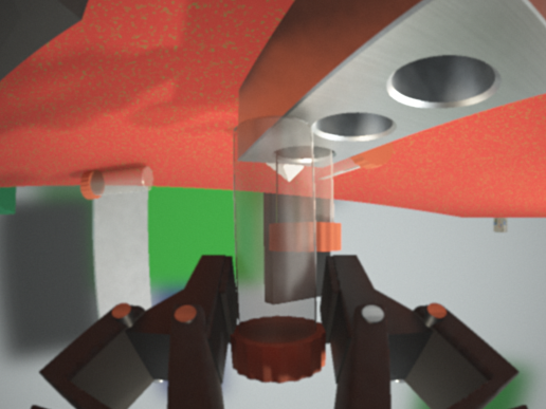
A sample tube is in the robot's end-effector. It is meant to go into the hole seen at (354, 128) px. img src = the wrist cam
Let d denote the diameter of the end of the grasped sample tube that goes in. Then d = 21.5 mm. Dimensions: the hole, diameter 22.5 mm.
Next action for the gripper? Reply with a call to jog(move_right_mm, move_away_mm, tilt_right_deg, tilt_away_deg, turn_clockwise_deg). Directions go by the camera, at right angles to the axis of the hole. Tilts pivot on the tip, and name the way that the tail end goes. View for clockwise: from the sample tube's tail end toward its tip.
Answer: jog(22.8, 5.5, -1, -1, 0)

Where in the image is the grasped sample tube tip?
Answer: [272, 127]

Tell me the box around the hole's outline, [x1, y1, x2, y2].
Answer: [315, 114, 393, 139]

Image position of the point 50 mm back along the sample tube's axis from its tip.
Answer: [277, 311]

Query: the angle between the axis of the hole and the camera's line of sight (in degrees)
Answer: 70°

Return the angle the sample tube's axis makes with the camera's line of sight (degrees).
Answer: 71°

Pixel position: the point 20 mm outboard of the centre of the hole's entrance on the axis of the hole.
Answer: [357, 196]

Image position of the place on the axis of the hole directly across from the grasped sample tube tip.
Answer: [354, 132]

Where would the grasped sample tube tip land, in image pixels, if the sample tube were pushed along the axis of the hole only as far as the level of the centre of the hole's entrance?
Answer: [272, 123]

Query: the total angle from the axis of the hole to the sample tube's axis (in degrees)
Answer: 2°

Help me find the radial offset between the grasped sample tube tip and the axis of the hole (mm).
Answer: 23.4 mm
